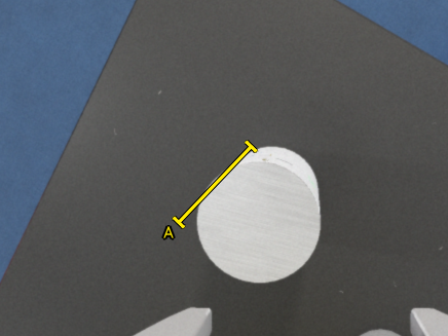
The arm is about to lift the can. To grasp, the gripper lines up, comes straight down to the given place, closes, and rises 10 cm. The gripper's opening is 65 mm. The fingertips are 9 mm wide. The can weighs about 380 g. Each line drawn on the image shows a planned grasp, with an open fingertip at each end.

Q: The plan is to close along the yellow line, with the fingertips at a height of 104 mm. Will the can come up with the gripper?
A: No.
